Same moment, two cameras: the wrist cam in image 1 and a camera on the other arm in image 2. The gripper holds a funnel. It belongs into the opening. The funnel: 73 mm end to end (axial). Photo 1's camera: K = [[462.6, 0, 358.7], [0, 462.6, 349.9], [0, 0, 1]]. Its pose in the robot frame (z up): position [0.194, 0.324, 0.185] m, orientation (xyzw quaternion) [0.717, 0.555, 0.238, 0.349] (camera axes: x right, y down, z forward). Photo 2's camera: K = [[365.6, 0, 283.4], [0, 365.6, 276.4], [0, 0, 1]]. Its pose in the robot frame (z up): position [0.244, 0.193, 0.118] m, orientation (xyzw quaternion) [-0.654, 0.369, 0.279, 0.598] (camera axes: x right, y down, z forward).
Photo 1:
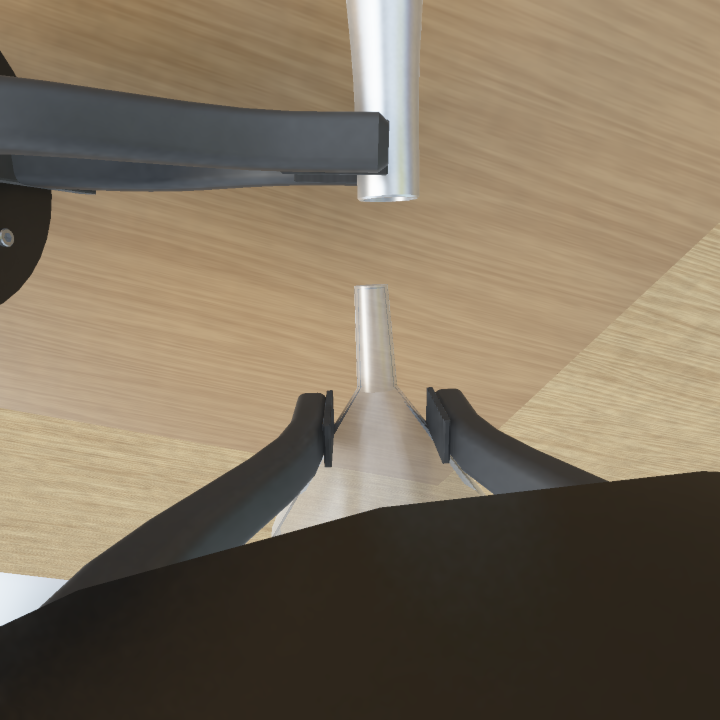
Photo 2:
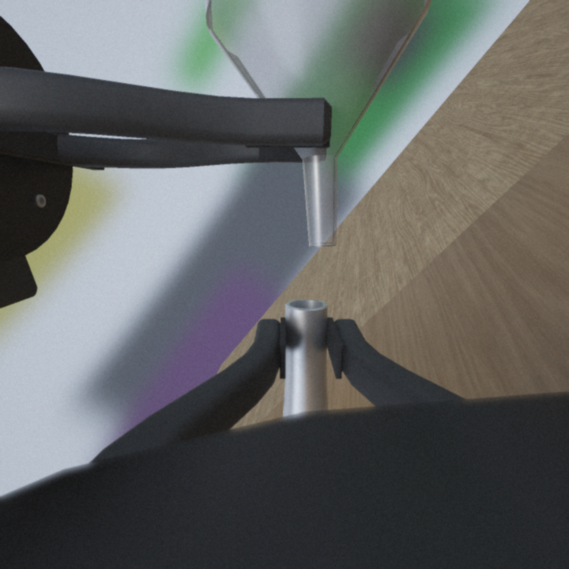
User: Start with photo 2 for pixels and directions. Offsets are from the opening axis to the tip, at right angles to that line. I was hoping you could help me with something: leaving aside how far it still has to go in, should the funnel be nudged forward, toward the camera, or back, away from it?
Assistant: back
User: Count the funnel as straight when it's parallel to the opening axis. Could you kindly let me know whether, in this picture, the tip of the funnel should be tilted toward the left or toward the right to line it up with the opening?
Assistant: The tip should be tilted toward the left.
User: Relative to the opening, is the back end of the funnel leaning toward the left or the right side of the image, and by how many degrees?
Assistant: Toward the left side, 2.6 degrees
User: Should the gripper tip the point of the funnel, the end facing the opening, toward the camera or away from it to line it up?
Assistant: Away from it
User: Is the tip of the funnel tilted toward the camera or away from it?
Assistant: toward
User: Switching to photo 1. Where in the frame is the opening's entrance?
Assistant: (388, 199)
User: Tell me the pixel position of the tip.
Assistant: (370, 285)
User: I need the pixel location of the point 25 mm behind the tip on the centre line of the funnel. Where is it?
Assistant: (376, 383)
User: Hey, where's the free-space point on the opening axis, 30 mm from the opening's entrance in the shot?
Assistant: (391, 329)
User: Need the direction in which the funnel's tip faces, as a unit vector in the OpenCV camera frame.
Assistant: [-0.07, -0.98, -0.19]
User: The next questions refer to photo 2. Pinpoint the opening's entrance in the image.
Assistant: (306, 304)
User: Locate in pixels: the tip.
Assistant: (322, 245)
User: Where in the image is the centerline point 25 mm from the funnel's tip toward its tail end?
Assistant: (320, 161)
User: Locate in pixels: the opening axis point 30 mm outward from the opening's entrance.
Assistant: (307, 211)
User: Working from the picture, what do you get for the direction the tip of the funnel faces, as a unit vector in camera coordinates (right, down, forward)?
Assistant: [0.05, 0.99, 0.14]
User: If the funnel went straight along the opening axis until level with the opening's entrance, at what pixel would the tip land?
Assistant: (321, 307)
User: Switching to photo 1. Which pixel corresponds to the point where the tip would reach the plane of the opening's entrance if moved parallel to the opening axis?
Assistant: (368, 202)
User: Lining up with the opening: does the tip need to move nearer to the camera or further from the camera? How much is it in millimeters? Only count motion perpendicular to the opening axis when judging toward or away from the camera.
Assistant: 4.6 mm nearer
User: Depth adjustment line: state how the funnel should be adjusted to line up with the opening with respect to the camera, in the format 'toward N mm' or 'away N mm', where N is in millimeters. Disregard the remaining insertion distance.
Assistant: toward 4.6 mm
